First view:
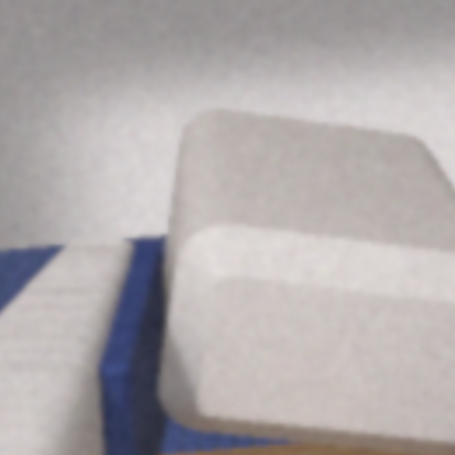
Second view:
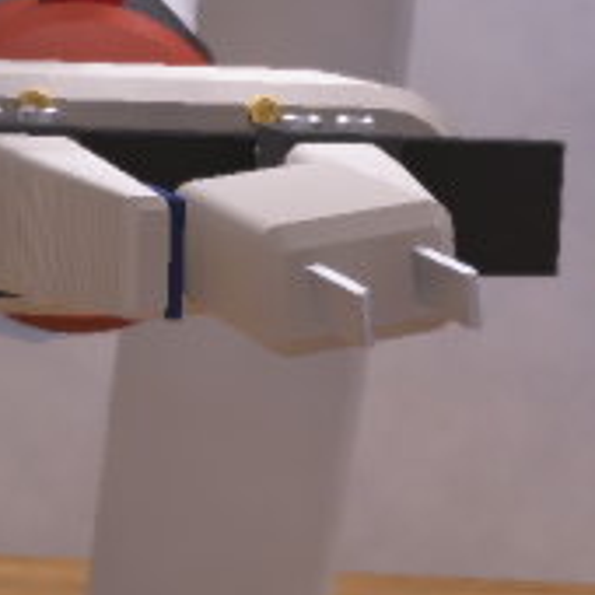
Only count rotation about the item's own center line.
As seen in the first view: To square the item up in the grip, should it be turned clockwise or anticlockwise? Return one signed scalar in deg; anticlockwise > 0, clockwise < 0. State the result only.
9

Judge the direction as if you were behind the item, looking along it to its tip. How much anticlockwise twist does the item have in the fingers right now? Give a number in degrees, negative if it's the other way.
-9

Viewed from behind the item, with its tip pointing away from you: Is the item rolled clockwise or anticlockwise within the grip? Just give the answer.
clockwise

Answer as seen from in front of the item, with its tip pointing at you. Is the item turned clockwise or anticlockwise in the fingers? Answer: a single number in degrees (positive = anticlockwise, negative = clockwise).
9
